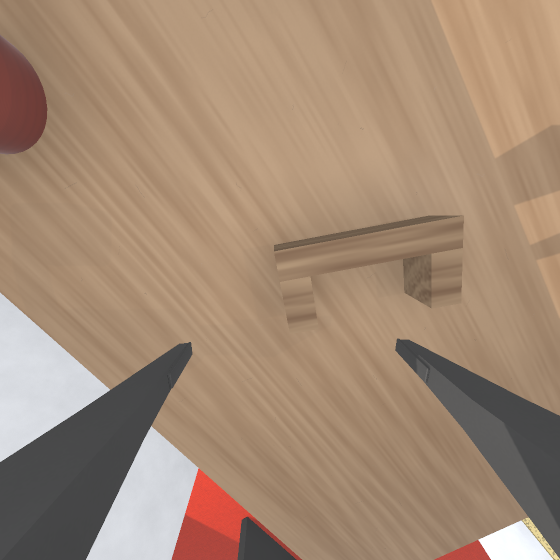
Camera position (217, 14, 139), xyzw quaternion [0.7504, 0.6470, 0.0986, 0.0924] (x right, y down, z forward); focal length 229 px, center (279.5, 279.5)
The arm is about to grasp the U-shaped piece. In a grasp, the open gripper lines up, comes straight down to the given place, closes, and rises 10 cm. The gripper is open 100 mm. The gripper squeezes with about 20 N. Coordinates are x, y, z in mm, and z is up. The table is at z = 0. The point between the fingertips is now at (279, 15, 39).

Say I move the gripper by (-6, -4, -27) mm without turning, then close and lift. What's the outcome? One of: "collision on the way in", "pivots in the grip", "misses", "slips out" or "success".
success

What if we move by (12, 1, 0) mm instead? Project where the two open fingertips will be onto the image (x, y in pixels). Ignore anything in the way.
(200, 368) and (398, 364)

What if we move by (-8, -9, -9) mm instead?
(177, 327) and (369, 323)

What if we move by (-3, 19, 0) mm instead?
(228, 337) and (433, 333)

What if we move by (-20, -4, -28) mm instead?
(192, 292) and (363, 290)
